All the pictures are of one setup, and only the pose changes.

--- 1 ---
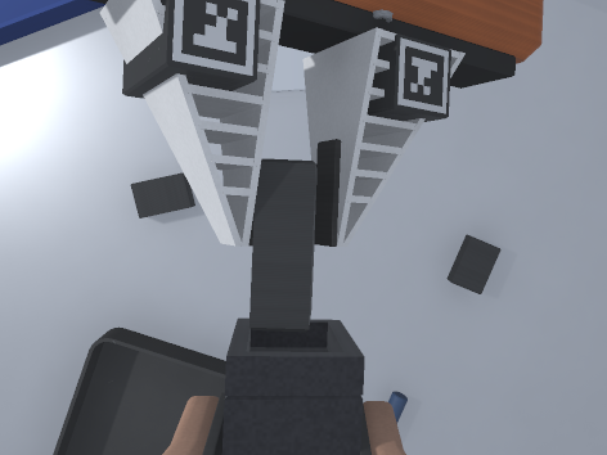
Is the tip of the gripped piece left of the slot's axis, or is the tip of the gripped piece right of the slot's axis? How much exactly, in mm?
left, 2.3 mm
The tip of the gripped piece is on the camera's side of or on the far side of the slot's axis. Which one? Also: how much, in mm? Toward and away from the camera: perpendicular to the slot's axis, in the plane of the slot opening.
far side, 2.3 mm
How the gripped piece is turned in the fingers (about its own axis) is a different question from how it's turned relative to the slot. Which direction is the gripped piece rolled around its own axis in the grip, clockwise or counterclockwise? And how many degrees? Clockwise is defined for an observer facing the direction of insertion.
clockwise, 32 degrees
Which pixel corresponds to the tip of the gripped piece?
(283, 321)

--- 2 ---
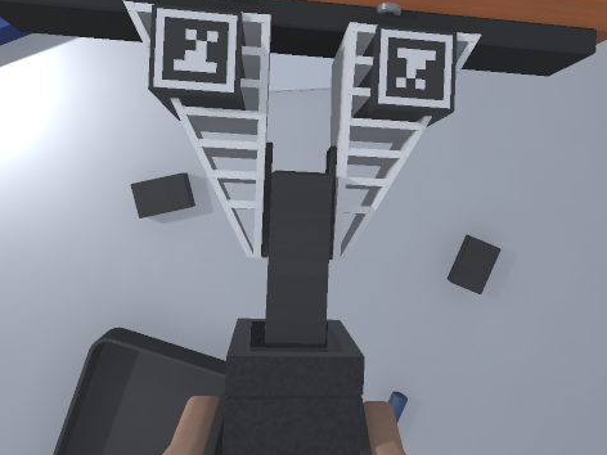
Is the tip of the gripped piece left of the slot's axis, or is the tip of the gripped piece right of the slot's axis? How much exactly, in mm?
0.0 mm
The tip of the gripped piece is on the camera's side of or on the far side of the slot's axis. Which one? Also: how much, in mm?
0.0 mm
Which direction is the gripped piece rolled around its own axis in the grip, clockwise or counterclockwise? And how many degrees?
0 degrees
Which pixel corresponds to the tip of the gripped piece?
(292, 334)

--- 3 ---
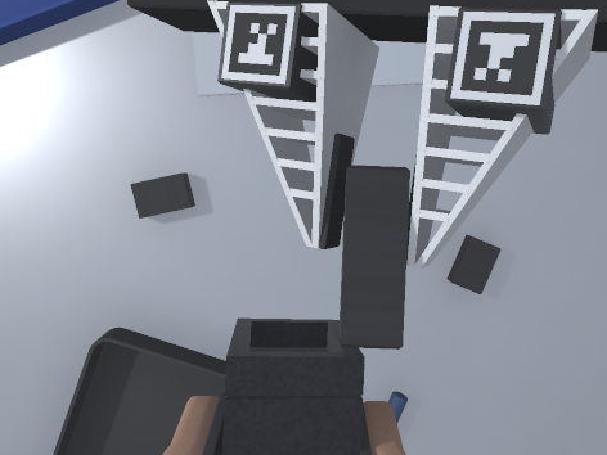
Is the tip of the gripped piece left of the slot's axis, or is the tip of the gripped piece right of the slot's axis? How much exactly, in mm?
right, 16.9 mm
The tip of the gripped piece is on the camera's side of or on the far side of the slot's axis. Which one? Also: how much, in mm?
camera's side, 5.2 mm
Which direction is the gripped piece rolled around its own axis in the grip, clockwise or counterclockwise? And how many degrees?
counterclockwise, 22 degrees
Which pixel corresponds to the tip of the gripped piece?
(367, 335)

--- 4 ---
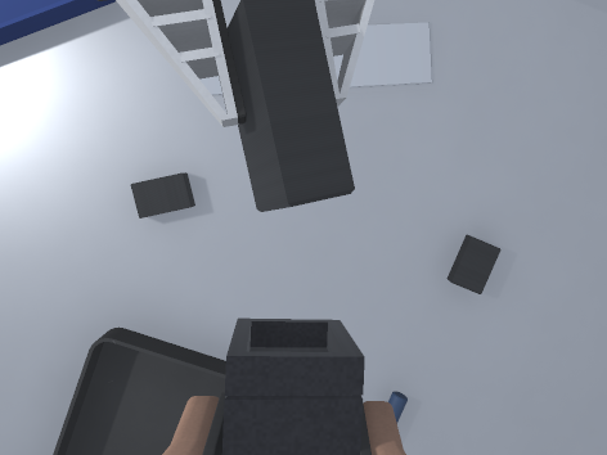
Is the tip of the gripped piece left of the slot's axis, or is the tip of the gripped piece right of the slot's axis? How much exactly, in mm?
right, 0.9 mm
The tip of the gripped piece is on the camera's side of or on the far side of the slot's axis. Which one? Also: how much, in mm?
camera's side, 19.9 mm
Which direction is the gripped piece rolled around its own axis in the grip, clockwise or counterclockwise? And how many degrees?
counterclockwise, 11 degrees
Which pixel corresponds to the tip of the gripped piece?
(302, 203)

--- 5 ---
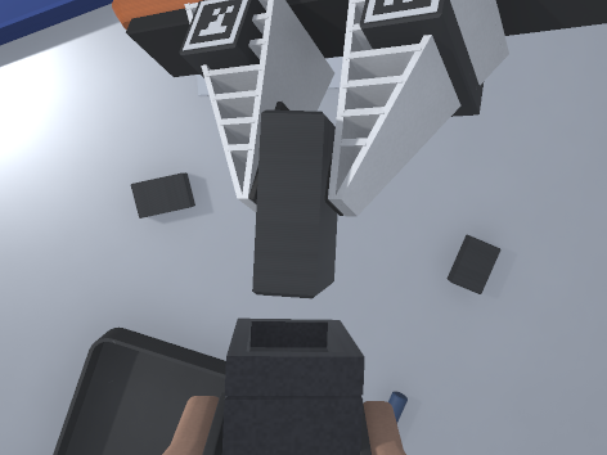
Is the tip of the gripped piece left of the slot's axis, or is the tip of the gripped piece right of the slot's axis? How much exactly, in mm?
right, 0.5 mm
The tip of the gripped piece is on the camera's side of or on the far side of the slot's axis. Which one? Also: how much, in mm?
camera's side, 7.3 mm
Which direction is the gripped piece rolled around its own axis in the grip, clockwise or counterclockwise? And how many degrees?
counterclockwise, 20 degrees
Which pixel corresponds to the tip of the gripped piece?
(296, 289)
